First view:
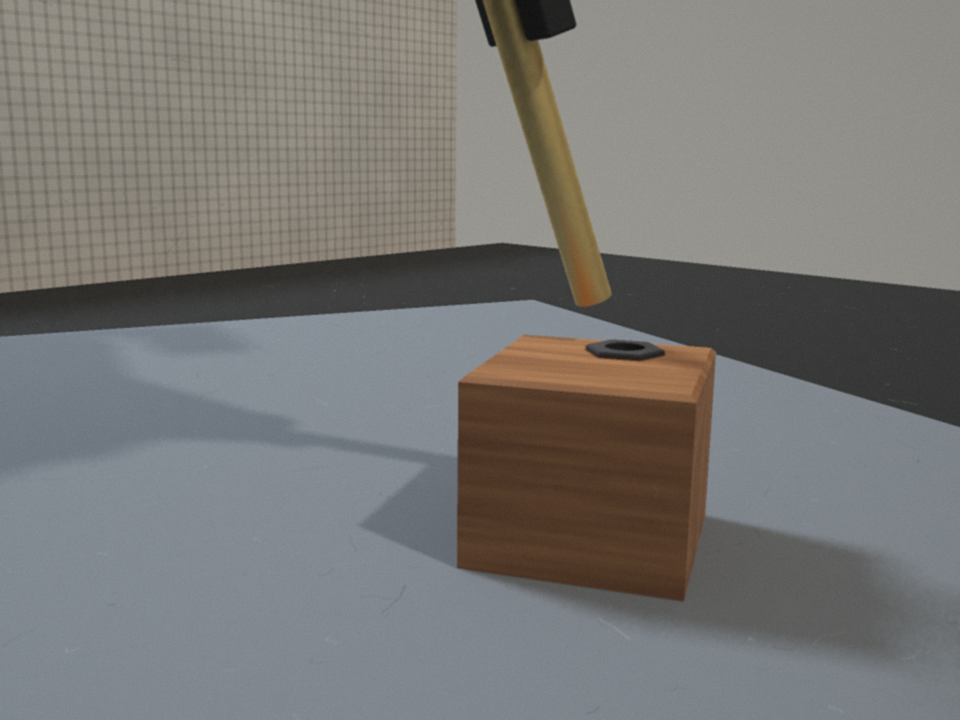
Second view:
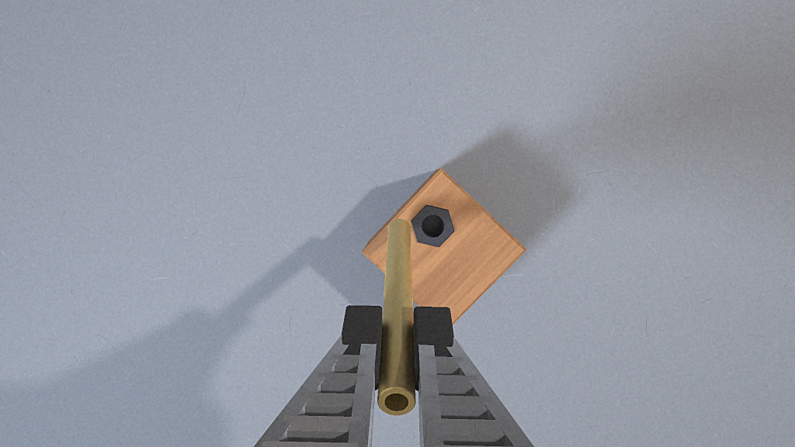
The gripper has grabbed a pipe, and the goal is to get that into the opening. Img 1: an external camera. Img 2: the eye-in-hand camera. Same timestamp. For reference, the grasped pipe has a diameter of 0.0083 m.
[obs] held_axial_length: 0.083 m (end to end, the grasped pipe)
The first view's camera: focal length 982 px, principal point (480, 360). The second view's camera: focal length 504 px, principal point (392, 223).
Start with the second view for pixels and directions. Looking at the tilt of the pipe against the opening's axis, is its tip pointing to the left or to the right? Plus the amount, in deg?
0 deg

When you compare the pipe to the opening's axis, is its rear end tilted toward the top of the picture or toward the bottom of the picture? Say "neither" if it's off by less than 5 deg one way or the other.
Down

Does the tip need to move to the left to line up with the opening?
No

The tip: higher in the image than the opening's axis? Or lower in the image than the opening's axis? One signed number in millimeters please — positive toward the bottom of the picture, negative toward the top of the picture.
0
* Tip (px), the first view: (593, 298)
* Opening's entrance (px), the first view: (624, 346)
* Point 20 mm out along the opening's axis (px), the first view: (629, 252)
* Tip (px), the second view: (399, 229)
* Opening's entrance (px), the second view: (433, 226)
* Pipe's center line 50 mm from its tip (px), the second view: (398, 311)
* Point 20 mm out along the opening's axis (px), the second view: (436, 231)
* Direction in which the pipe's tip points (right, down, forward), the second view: [0.02, -0.44, 0.90]
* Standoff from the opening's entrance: 9 mm
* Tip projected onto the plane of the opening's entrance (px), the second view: (399, 226)
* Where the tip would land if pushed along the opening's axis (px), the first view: (591, 336)
